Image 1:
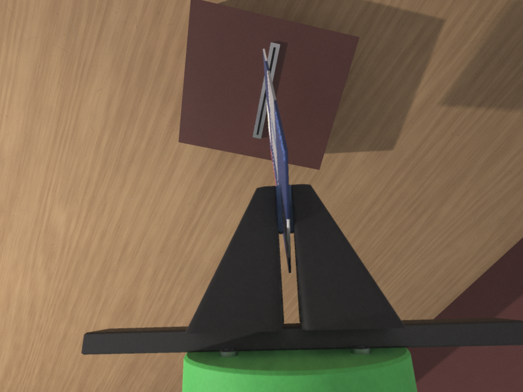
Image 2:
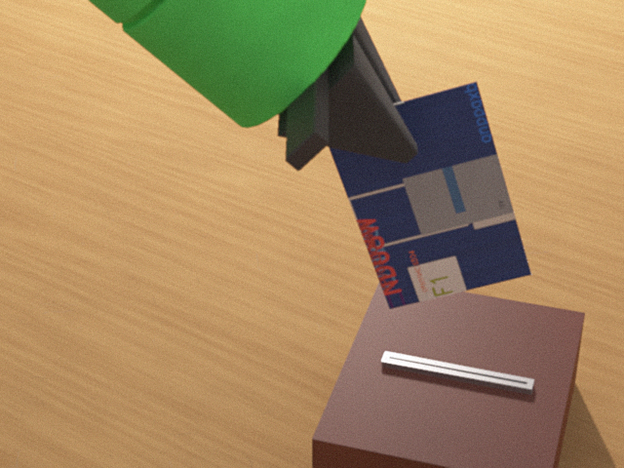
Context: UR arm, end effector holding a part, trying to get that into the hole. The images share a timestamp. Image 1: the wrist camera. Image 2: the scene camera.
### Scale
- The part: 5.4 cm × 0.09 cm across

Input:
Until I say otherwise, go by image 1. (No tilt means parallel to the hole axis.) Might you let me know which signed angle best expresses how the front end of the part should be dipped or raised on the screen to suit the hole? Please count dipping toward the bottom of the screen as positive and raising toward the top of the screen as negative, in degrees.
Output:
+17°
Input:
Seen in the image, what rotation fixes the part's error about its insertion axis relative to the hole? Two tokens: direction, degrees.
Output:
clockwise 17
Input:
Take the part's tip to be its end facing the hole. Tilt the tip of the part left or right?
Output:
Right
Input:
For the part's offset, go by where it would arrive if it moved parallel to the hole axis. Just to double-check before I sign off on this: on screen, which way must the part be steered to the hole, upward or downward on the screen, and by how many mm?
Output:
Upward, 1.0 mm
